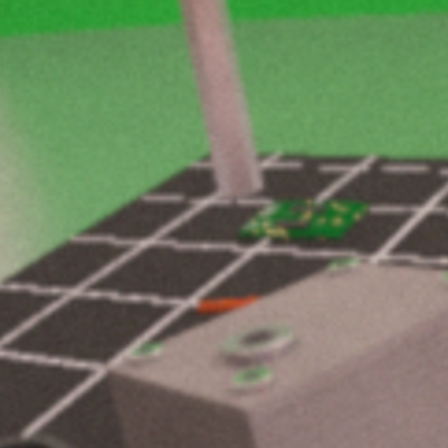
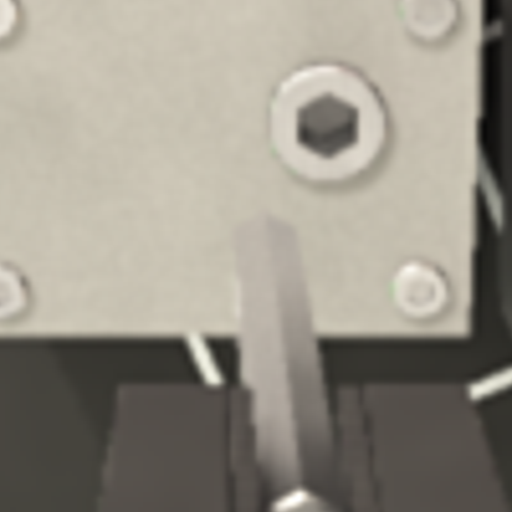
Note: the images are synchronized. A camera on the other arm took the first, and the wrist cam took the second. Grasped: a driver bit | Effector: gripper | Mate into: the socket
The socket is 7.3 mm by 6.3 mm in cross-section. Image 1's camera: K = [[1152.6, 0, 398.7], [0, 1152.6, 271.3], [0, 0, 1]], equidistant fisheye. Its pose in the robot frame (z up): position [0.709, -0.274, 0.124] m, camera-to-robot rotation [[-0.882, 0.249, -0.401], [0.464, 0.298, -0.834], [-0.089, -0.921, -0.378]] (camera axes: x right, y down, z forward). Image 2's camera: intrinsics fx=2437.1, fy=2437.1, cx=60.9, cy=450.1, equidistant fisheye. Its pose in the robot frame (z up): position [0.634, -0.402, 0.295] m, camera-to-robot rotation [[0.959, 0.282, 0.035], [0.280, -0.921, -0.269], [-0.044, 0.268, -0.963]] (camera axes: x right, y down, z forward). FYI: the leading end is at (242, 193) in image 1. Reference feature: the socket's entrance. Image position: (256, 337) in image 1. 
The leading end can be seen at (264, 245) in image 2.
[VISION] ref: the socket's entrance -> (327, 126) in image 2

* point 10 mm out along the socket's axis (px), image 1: (241, 277)
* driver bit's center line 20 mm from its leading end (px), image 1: (216, 70)
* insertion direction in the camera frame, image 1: [0.19, 0.94, 0.27]
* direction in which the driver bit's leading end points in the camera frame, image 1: [0.17, 0.94, 0.30]
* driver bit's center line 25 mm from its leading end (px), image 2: (275, 333)
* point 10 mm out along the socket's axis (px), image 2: (334, 155)
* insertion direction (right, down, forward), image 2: [0.04, -0.41, 0.91]
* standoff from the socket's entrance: 21.2 mm
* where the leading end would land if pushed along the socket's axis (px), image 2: (256, 176)
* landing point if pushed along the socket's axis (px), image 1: (271, 318)

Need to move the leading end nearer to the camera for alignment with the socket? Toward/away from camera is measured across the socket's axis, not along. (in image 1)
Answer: yes

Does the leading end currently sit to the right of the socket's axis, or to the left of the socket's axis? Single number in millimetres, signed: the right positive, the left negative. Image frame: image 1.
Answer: 3.0

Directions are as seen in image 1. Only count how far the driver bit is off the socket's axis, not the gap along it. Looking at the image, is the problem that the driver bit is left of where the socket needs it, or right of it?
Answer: It's right of it.

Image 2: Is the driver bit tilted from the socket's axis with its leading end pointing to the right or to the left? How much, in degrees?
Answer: 0°
